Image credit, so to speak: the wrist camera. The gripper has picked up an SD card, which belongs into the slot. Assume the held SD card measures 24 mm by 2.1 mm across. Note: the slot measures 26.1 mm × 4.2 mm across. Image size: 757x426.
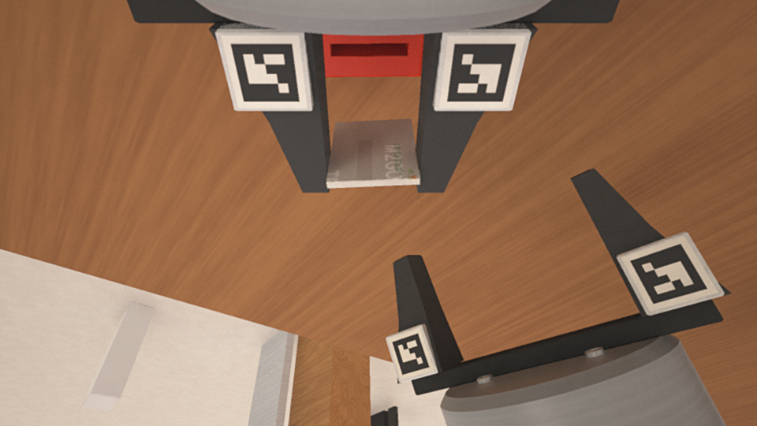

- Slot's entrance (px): [369, 50]
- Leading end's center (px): [373, 123]
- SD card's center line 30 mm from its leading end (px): [373, 178]
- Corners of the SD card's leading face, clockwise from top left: [335, 121], [411, 118], [411, 124], [336, 127]
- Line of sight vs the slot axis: 25°
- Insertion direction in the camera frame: [-0.02, -0.73, 0.68]
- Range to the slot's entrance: 14.4 cm
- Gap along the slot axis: 24.7 mm
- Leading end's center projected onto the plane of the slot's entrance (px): [371, 83]

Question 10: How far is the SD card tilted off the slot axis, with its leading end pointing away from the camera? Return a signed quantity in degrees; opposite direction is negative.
6

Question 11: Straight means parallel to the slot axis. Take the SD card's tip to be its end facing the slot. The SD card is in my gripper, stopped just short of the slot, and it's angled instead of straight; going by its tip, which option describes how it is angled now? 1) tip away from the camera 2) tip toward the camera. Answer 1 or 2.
1

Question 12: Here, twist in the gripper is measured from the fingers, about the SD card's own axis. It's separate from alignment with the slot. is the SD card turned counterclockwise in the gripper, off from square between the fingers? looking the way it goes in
yes

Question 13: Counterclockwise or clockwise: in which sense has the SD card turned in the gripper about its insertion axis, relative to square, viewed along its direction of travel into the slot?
Counterclockwise

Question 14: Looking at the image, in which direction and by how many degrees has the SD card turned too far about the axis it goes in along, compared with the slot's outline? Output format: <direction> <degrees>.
counterclockwise 3

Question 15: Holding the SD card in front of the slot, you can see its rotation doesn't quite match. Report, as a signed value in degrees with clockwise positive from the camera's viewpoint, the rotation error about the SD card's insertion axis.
-3 degrees

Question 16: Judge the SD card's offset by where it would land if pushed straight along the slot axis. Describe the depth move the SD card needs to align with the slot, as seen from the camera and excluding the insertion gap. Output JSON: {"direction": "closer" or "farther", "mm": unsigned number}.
{"direction": "closer", "mm": 12.2}

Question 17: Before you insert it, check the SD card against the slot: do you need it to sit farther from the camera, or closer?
Closer
